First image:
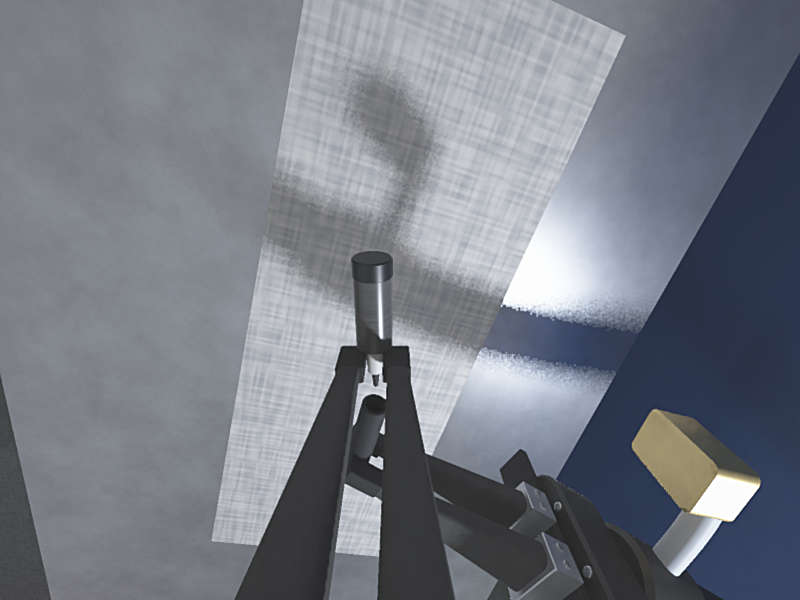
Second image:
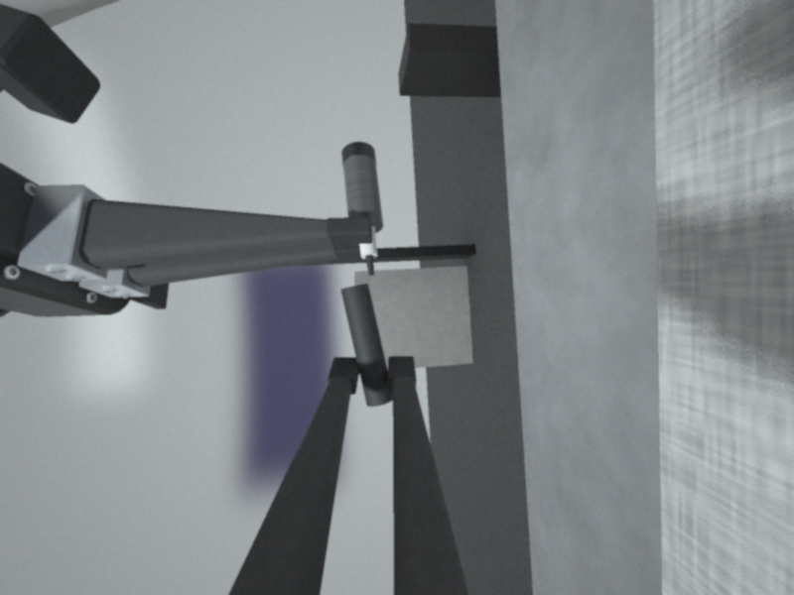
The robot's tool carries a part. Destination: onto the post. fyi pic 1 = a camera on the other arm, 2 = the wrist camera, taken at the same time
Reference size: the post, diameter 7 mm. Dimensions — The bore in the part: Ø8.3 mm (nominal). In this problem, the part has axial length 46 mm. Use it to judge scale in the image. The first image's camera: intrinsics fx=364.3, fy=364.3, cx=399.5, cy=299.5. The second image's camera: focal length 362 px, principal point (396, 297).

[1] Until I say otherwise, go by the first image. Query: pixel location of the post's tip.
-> (375, 385)
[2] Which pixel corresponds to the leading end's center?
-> (375, 404)
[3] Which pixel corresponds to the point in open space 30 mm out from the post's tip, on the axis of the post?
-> (377, 437)
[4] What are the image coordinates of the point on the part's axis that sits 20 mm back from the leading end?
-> (365, 434)
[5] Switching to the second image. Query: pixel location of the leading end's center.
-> (354, 286)
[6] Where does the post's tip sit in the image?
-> (371, 275)
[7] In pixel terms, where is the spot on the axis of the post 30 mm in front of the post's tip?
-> (379, 350)
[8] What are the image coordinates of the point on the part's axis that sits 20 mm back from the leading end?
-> (365, 336)
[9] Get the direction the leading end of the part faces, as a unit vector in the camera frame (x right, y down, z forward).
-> [-0.22, -0.98, -0.01]
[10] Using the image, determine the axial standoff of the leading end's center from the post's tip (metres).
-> 0.0039 m
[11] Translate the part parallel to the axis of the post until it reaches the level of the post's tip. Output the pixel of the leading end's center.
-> (353, 276)
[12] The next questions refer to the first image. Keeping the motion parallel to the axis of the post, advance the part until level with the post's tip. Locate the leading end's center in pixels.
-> (375, 396)
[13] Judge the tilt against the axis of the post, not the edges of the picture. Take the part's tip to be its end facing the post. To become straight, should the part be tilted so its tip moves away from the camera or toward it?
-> It should be tilted so its tip moves away from the camera.
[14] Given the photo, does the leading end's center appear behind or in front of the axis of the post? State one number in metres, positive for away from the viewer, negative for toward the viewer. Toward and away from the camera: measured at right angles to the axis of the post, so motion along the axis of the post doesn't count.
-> -0.0070
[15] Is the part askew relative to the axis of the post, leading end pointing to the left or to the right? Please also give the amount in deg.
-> Right, 14°
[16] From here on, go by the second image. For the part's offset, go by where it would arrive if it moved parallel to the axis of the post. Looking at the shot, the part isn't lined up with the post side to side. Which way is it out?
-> Left
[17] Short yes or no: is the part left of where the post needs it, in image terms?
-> Yes
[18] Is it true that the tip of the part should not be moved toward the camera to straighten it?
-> Yes
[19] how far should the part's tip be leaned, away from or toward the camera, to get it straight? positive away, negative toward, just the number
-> +14°
